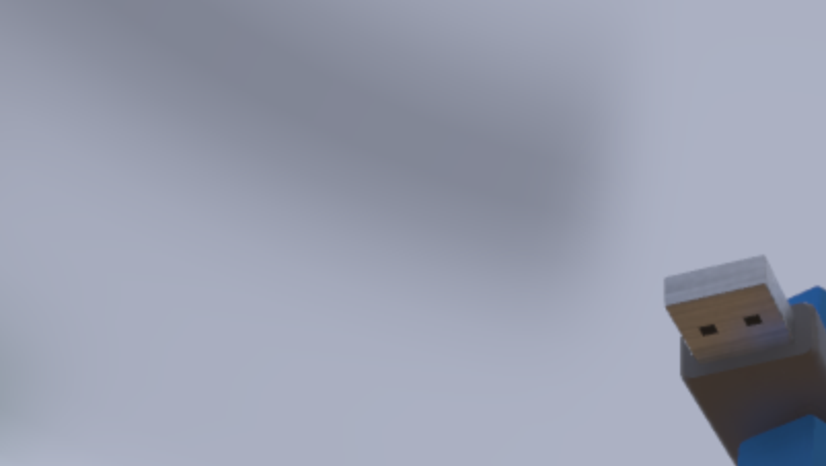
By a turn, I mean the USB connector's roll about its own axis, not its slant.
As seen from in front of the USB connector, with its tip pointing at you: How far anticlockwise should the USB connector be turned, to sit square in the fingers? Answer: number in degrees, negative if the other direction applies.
-7
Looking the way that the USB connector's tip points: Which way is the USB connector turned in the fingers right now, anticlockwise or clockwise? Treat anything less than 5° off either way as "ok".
Clockwise
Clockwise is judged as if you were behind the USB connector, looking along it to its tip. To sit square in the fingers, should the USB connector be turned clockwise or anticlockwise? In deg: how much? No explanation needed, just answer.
7° anticlockwise
